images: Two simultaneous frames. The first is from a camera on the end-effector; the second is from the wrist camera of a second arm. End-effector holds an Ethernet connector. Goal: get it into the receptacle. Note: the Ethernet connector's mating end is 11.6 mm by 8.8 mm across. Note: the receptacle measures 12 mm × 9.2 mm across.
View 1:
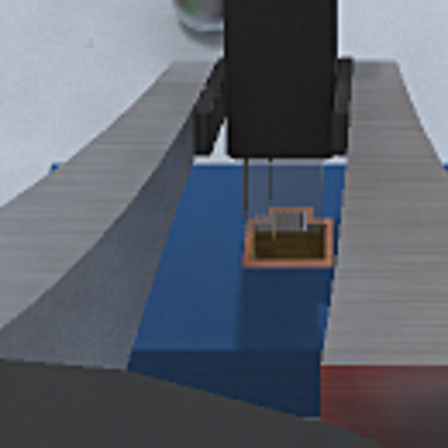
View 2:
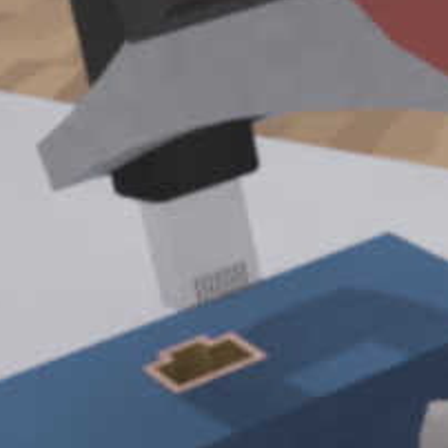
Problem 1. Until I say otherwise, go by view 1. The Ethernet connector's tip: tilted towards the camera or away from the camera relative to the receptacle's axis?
towards
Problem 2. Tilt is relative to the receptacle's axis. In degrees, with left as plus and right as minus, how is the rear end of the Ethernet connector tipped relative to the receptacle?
-2°
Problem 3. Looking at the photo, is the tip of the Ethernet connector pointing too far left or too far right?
It's pointing too far left.
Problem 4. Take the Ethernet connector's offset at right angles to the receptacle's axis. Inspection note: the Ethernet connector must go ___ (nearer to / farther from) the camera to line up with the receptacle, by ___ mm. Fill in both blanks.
Farther from, 5 mm
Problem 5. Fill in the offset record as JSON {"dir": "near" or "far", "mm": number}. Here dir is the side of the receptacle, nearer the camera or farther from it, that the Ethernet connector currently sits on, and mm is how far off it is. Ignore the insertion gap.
{"dir": "near", "mm": 5}
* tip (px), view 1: [284, 218]
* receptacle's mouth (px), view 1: [288, 242]
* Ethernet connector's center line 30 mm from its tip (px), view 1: [282, 47]
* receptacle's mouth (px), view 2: [204, 362]
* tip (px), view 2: [213, 295]
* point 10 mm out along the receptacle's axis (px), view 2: [194, 295]
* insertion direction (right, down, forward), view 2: [0.12, 0.89, 0.43]
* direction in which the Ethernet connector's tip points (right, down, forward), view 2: [0.21, 0.94, 0.27]
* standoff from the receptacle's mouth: 12 mm
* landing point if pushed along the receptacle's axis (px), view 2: [224, 376]
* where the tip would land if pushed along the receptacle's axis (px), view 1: [286, 270]
